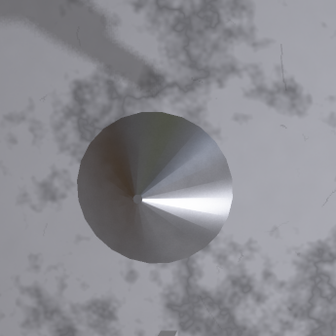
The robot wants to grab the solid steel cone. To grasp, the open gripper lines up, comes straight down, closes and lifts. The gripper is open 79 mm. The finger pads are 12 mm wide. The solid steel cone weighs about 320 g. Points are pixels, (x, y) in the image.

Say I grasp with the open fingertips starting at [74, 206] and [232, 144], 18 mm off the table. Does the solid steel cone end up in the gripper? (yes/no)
no
